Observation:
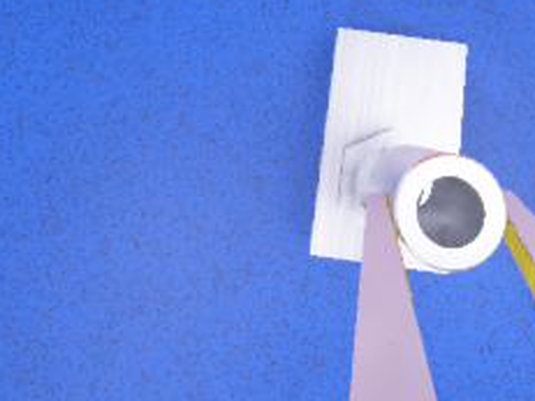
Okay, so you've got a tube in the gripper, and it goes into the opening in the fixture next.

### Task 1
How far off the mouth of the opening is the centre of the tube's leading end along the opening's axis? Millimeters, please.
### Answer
Can't tell exactly from nearly end-on: roughly 26 to 50 mm. A look from the side would settle it.
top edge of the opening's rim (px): (389, 149)
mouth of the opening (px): (389, 184)
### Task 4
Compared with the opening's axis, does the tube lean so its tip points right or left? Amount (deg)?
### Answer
1° right
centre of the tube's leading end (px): (408, 183)
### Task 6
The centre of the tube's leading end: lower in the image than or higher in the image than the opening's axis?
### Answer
higher
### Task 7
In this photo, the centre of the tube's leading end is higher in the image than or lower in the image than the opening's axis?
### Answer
higher
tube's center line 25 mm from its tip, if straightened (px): (422, 191)
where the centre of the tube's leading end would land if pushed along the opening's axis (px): (395, 176)
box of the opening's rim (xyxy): [355, 149, 424, 220]
